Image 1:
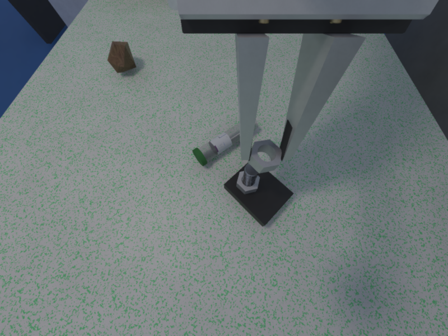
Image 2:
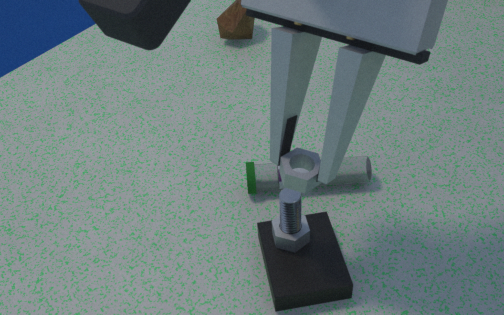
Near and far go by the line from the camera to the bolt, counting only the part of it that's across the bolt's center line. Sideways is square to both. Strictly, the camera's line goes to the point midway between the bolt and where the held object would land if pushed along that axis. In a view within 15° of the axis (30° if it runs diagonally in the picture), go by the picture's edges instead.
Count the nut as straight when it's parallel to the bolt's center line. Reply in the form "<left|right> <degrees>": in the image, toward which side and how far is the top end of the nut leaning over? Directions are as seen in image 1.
right 6
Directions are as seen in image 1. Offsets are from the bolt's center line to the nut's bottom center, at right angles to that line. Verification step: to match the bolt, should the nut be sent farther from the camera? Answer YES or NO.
NO
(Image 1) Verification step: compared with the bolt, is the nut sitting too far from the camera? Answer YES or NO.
YES
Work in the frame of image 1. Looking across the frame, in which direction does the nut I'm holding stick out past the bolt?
To the right.
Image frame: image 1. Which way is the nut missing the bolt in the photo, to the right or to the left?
It's missing it to the right.
